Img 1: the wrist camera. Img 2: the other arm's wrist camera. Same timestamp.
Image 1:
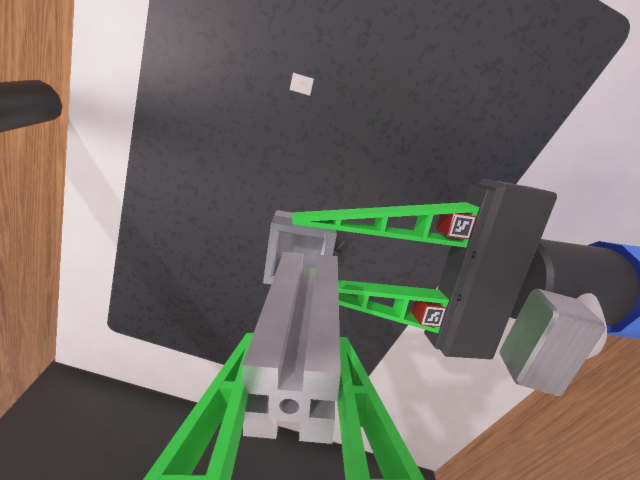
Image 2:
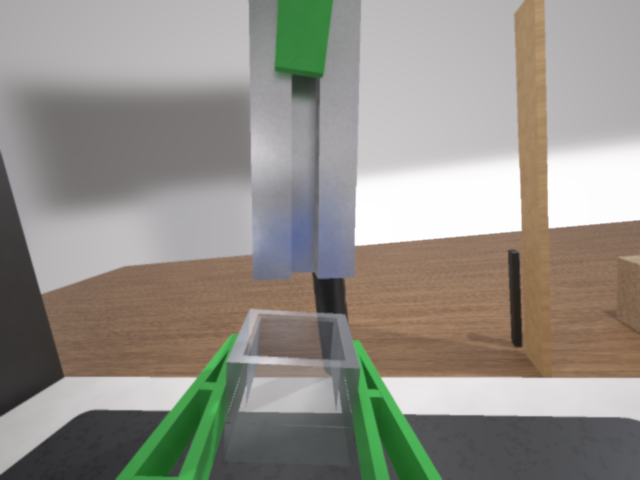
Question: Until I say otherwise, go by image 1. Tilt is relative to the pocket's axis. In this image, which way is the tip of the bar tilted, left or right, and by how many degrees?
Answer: Right, 4 degrees

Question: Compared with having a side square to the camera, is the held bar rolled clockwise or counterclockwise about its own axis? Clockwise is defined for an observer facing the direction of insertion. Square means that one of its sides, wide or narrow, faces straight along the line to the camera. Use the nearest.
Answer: counterclockwise

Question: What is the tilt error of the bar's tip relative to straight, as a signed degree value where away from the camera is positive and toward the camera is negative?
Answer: -3°

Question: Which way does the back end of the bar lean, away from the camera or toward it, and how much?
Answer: Away from the camera, 3 degrees.

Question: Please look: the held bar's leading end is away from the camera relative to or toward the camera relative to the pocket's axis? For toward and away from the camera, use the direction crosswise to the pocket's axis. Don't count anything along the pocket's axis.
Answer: away

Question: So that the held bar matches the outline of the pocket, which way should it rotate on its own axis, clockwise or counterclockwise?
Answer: clockwise

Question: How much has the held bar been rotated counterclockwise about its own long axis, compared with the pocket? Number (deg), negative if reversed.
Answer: 6
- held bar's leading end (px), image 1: (308, 278)
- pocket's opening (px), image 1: (299, 258)
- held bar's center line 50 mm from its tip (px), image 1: (300, 332)
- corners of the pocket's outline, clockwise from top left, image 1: (278, 232), (326, 240), (318, 283), (272, 276)
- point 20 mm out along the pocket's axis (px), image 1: (298, 271)
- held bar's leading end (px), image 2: (300, 268)
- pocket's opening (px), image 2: (296, 334)
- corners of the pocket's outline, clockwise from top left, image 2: (260, 314), (333, 319), (341, 358), (247, 353)
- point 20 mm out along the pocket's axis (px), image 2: (299, 282)
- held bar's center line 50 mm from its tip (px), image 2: (301, 115)
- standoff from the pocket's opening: 27.4 mm
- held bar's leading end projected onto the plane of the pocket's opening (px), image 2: (295, 342)
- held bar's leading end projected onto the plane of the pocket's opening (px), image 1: (309, 260)
